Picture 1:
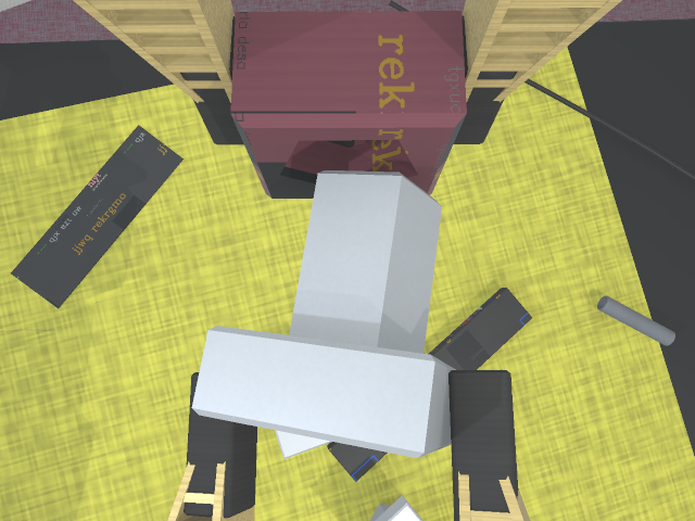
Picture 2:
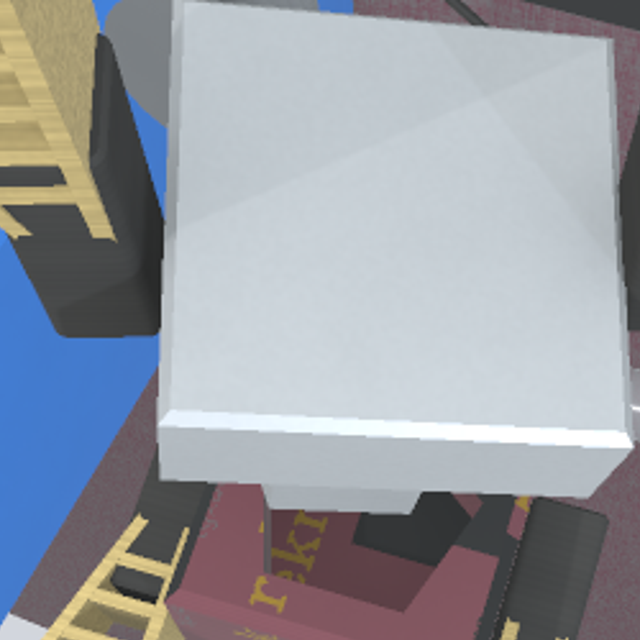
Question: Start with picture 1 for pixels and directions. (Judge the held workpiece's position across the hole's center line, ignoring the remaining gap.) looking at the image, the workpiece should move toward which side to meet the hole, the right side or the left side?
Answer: the left side
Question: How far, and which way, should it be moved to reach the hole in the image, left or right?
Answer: 5 mm left
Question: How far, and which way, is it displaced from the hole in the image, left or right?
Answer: 5 mm right
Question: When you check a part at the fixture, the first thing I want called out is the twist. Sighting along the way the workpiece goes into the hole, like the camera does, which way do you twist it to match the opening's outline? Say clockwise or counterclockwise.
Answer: clockwise
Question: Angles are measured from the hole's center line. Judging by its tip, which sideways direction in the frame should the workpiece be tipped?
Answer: Left
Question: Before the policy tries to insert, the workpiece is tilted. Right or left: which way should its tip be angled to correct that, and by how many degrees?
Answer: Left, 9.0 degrees
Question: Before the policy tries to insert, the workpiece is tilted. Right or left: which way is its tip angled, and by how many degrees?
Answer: Right, 9.0 degrees
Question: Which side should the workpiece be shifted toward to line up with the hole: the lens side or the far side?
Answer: the lens side
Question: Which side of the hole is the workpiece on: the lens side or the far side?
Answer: the far side
